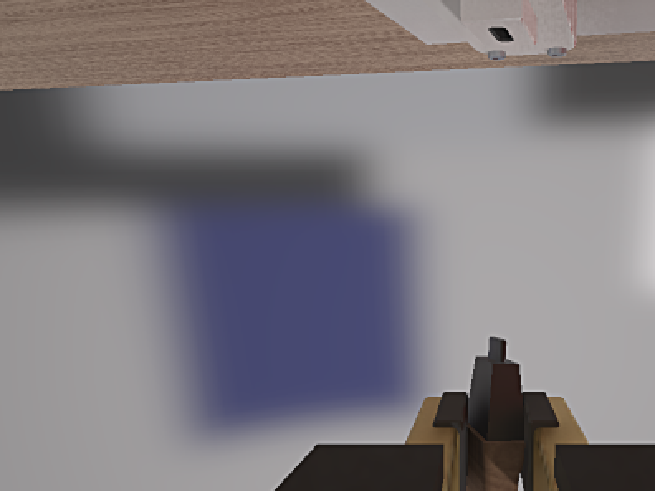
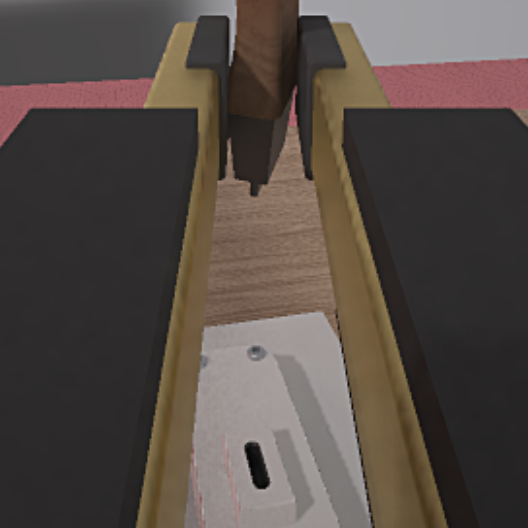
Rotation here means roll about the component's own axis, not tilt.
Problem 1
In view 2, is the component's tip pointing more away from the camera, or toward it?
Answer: away
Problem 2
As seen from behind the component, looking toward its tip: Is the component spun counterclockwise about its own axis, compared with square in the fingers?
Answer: no
